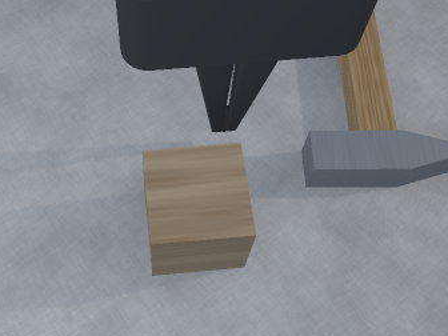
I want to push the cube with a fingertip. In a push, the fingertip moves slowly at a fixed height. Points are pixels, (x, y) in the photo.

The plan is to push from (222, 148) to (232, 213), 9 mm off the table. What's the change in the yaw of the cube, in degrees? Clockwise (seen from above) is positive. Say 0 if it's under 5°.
21

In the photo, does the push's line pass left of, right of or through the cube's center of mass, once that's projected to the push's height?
Right of it

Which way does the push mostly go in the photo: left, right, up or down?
down
